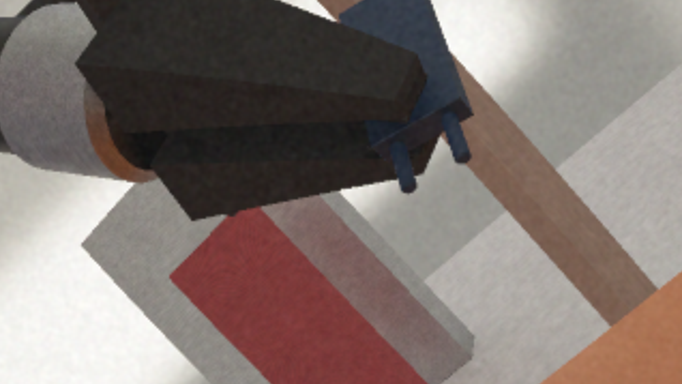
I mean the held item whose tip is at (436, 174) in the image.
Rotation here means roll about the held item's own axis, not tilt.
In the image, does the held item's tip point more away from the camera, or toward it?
Toward
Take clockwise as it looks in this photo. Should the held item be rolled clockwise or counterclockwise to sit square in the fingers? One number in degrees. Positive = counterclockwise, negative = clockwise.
-15
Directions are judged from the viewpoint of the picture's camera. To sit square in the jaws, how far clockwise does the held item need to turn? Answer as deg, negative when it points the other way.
15
